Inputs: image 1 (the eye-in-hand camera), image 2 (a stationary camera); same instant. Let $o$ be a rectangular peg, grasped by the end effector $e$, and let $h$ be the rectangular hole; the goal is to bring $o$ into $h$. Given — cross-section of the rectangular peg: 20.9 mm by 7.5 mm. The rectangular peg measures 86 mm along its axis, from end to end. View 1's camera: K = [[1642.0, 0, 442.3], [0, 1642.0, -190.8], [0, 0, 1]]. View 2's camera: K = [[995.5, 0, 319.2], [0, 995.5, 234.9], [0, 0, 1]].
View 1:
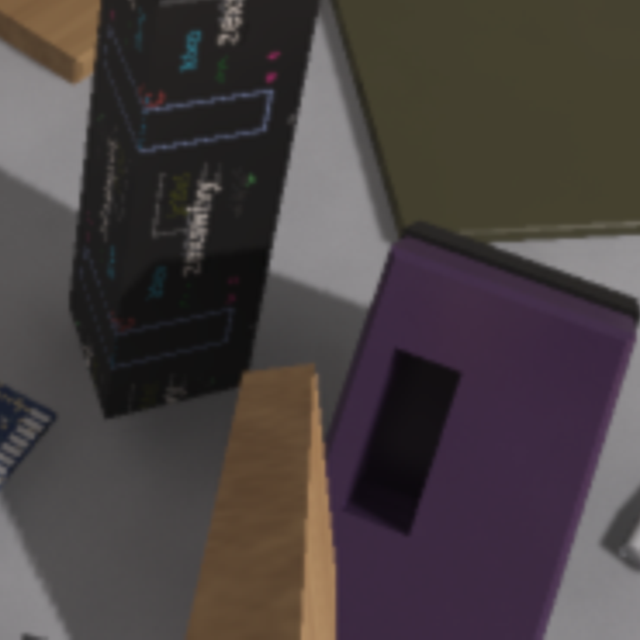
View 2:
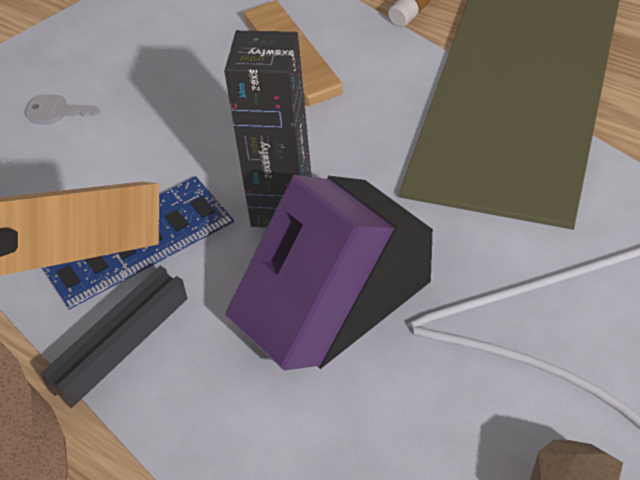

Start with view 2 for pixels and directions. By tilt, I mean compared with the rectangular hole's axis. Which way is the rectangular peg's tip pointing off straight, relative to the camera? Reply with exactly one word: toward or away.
away

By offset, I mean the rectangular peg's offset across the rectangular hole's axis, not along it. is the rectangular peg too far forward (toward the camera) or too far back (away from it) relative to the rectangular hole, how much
too far back, 2.6 mm

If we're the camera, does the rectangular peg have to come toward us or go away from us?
toward us

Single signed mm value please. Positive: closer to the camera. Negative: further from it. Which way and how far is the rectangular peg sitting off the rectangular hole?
-2.6

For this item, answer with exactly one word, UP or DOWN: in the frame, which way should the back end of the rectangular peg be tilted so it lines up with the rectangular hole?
UP

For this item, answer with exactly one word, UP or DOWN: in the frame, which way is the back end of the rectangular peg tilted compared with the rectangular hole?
DOWN

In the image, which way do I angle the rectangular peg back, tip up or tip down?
Tip down

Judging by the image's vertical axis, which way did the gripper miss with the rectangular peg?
Up

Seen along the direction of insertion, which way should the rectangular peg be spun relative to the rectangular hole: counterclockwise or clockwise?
It should be spun clockwise.

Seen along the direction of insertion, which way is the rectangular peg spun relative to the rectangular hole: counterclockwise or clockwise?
It's spun counterclockwise.

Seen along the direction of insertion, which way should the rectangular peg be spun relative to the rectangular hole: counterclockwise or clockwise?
It should be spun clockwise.
